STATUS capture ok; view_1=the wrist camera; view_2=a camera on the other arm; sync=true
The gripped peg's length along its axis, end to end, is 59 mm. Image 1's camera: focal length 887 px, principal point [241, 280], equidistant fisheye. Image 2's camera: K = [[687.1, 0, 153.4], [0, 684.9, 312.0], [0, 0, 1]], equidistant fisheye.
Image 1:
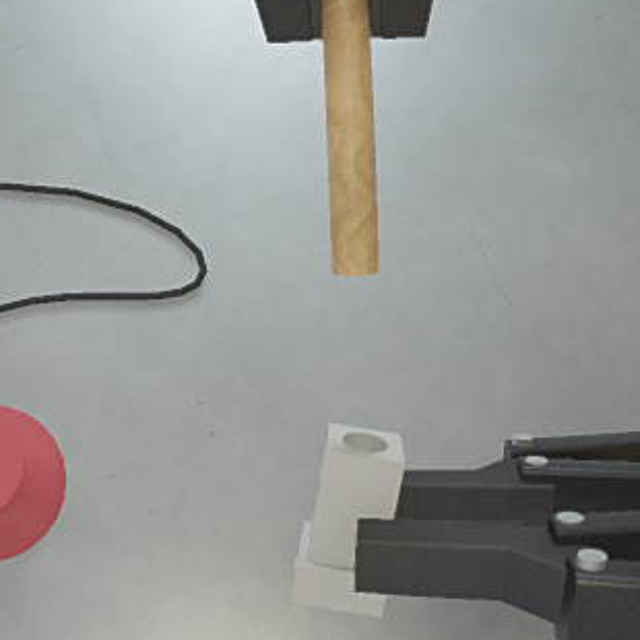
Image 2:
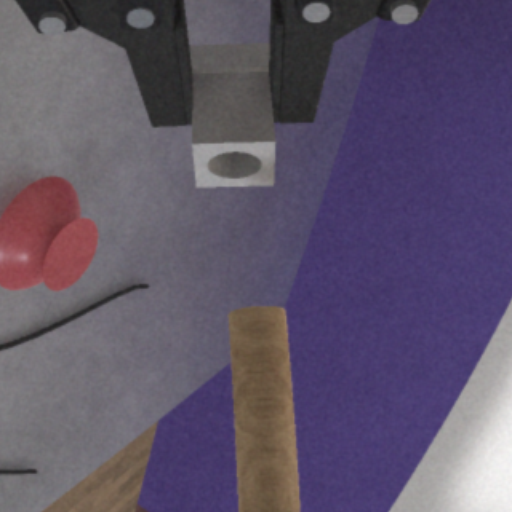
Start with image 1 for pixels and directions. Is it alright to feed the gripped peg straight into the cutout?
Not yet. Tilt the gripped peg's rear end 10° right and 3° away from the camera, pivoting on its leading end. Move the gripped peg 6.6 mm right and 3.7 mm away from the camera. Then slide it straight in.
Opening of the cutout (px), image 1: [365, 442]
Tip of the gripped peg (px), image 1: [355, 270]
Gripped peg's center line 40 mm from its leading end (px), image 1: [345, 25]
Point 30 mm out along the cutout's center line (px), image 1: [395, 273]
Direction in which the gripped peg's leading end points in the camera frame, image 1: [0.05, 0.98, 0.17]
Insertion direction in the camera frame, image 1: [-0.14, 0.98, 0.15]
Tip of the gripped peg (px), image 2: [256, 313]
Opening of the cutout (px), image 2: [234, 165]
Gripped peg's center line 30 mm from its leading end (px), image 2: [267, 478]
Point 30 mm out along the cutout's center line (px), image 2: [238, 295]
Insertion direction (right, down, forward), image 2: [0.04, -0.87, 0.48]
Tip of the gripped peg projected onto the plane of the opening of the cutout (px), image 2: [251, 186]
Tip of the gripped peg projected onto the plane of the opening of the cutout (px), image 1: [326, 442]
